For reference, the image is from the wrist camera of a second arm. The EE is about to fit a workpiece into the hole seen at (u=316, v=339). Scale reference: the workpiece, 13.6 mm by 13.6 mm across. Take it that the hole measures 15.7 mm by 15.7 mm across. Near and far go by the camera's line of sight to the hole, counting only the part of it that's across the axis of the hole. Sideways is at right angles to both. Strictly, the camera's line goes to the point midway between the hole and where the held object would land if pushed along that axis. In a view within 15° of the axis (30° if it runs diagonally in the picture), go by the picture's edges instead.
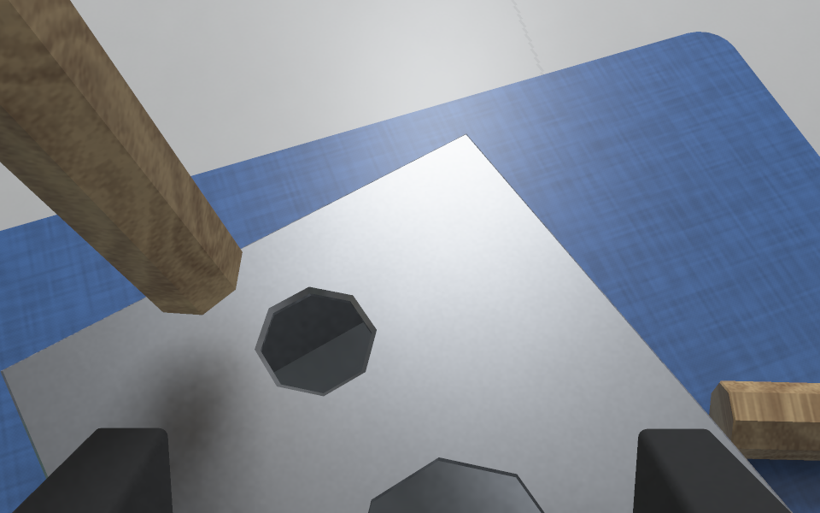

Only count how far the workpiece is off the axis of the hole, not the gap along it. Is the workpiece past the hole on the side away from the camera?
Yes

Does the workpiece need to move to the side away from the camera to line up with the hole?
No

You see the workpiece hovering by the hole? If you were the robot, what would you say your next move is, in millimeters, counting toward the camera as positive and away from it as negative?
+10.1 mm

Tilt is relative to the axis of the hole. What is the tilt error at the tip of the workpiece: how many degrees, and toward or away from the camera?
7° away from the camera

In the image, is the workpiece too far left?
Yes

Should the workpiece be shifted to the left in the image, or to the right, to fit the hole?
It should be shifted to the right.

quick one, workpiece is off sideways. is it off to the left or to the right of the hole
to the left

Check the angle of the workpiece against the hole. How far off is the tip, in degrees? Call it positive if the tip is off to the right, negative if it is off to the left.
+8°
